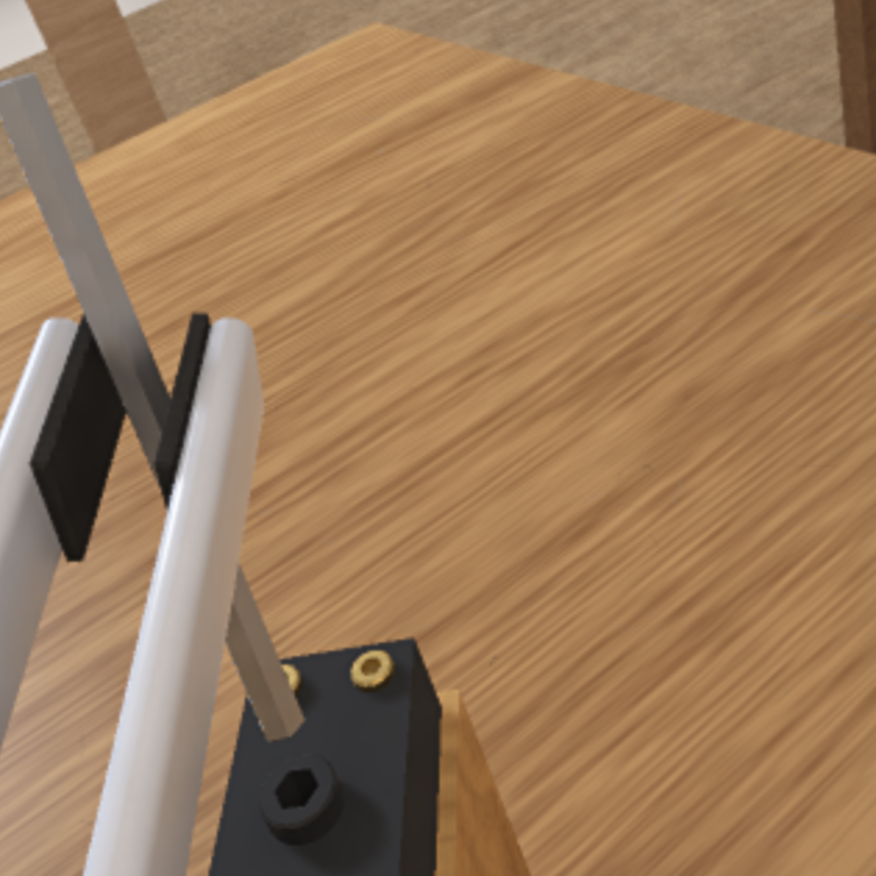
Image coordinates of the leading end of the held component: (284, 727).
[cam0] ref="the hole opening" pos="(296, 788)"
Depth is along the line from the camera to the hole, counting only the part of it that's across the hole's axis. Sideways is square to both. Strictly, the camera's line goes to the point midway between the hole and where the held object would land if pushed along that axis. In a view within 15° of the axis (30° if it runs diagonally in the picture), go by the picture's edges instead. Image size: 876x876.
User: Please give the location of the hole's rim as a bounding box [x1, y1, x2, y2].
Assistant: [274, 768, 318, 808]
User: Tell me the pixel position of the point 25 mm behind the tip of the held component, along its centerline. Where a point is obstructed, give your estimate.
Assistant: (209, 549)
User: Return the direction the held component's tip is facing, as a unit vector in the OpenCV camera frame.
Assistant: [0.31, 0.92, 0.24]
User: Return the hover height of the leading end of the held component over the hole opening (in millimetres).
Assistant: 12
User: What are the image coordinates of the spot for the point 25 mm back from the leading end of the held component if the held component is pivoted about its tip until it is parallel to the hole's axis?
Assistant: (210, 585)
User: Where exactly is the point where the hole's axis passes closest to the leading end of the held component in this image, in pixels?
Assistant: (265, 731)
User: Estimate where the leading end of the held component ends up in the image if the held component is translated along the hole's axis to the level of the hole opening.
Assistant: (314, 785)
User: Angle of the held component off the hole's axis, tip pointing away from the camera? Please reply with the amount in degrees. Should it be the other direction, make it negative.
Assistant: -16
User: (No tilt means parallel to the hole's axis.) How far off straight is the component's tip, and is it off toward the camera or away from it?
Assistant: 16°, toward the camera
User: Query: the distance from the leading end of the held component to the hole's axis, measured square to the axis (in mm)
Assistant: 2
